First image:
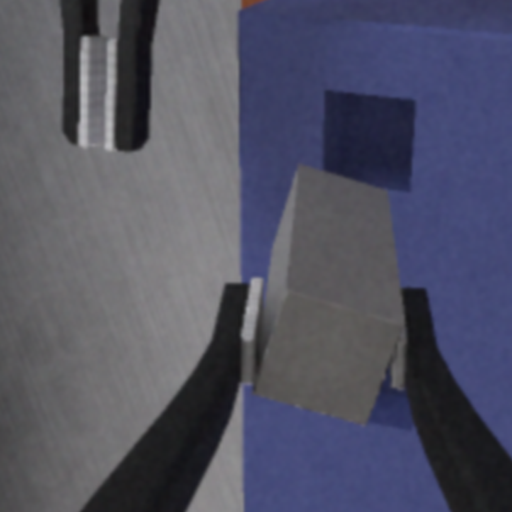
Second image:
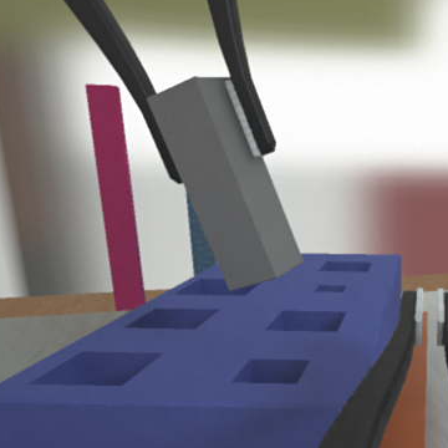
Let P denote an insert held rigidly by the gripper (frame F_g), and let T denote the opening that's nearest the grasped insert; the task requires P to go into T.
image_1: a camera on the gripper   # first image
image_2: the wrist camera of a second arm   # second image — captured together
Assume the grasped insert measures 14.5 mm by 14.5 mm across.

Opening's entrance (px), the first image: (367, 141)
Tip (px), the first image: (329, 218)
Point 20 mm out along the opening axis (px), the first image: (330, 174)
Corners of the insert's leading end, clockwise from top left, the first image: (299, 163), (387, 190), (358, 271), (272, 246)
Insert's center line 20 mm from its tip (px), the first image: (328, 267)
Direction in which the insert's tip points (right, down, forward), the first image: [0.02, -0.43, 0.90]
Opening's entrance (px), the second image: (272, 370)
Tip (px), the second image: (267, 276)
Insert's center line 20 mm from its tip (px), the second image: (237, 202)
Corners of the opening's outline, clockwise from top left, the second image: (250, 359), (310, 360), (297, 383), (230, 382)
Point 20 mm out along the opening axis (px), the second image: (268, 296)
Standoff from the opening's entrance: 23.8 mm
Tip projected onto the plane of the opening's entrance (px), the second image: (273, 362)
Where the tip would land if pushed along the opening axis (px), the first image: (373, 175)
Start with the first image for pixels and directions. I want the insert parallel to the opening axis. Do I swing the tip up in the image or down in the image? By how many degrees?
0°
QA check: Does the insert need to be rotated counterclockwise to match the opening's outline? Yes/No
Yes
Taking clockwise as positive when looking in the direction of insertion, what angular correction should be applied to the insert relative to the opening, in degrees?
-16°
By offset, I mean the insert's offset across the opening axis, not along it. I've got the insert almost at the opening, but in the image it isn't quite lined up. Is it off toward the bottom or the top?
bottom
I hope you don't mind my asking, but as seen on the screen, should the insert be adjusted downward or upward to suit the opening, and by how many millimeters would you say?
Upward, 6.0 mm
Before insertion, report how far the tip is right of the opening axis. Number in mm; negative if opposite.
1.3
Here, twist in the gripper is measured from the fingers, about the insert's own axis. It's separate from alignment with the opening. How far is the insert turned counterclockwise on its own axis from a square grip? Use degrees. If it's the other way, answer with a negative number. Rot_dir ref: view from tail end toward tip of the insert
-16
